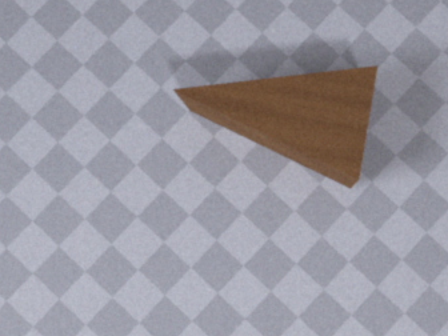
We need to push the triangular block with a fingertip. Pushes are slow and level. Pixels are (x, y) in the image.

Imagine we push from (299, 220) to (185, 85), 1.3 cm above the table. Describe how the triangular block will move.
It slides, and turns clockwise by about 20° (seen from above).
